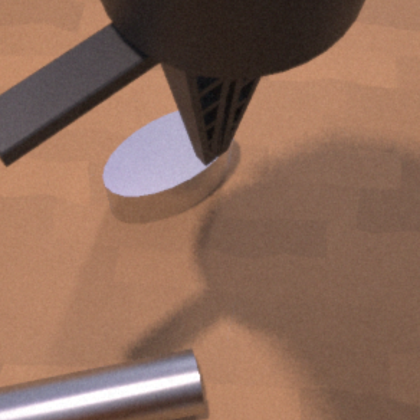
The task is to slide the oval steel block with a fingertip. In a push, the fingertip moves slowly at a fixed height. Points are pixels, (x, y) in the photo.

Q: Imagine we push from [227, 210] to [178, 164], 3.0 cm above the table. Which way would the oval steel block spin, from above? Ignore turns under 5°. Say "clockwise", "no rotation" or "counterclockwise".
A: no rotation
